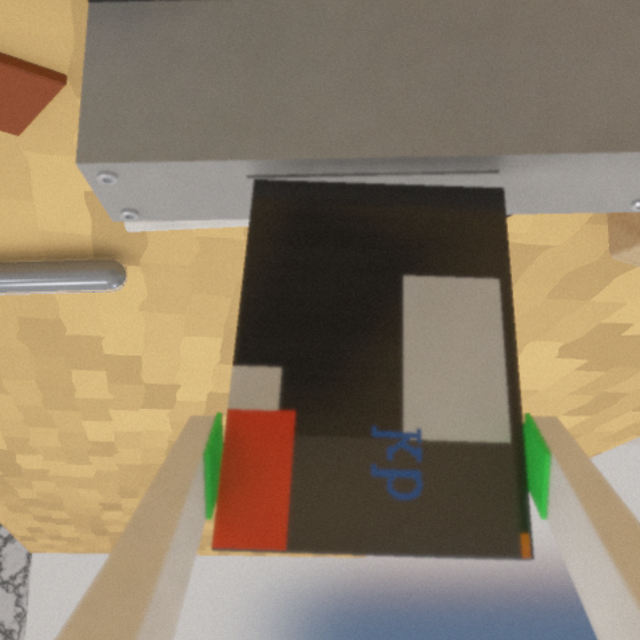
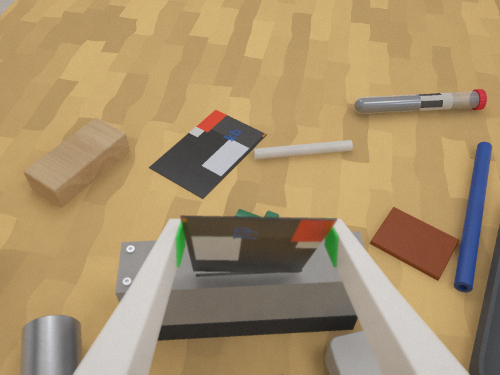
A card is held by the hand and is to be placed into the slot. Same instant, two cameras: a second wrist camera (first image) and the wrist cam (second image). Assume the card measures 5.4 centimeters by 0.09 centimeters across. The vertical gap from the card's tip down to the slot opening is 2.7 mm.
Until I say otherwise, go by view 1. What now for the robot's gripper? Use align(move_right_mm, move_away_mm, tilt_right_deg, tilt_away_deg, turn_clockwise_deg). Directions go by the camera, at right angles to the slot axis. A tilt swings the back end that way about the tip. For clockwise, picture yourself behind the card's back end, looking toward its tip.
align(-1.5, 0.8, 1, 19, -3)
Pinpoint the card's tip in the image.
[379, 183]
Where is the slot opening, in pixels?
[372, 174]
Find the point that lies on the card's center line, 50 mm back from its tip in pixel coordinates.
[375, 376]
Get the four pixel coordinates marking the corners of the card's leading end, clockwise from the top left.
[260, 178], [497, 186], [497, 189], [260, 181]
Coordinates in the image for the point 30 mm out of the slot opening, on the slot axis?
[373, 304]
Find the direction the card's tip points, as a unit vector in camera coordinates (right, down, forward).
[0.03, -0.82, 0.58]
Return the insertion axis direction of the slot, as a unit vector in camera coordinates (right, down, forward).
[0.00, -0.96, 0.29]
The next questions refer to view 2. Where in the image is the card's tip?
[246, 271]
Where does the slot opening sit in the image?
[249, 272]
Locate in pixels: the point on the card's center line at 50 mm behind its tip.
[252, 245]
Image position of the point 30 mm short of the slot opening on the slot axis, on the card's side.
[250, 239]
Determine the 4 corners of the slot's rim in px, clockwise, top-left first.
[196, 273], [300, 268], [301, 271], [196, 276]
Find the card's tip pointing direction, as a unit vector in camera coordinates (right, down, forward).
[-0.05, 0.37, 0.93]
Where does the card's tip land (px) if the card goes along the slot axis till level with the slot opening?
[246, 274]
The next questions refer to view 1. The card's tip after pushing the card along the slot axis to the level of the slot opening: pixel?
[378, 172]
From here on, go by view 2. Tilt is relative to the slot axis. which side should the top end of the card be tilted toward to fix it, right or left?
left
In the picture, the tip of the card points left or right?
left
